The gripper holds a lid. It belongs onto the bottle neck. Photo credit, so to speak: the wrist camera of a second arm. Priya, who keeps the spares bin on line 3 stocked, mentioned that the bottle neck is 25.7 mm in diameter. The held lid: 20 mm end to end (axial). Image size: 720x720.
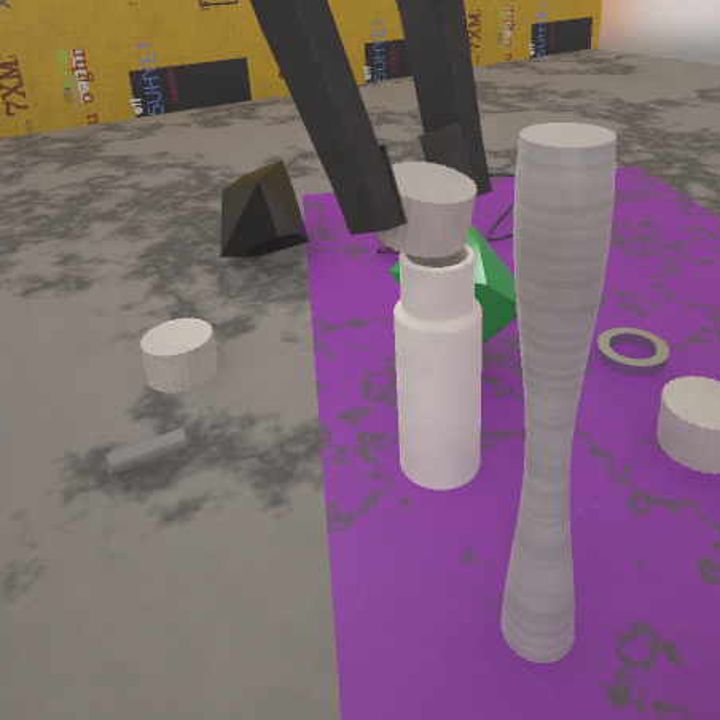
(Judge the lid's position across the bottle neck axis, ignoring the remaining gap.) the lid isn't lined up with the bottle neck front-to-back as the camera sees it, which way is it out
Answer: back, away from the camera

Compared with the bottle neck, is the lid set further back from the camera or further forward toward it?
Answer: Further back

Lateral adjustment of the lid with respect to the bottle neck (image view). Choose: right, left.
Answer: Right

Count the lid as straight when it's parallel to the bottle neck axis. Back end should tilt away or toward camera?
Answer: away

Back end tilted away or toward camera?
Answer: toward

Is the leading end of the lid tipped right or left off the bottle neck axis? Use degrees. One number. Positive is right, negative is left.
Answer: -10
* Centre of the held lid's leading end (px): (420, 233)
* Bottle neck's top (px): (437, 253)
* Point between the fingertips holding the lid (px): (423, 212)
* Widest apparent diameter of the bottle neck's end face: 73 px
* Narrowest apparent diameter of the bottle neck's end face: 32 px
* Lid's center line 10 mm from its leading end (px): (424, 207)
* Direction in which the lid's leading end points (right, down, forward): [-0.13, 0.89, 0.44]
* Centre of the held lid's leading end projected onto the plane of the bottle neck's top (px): (420, 246)
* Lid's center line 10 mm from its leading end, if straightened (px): (419, 206)
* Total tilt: 11 degrees
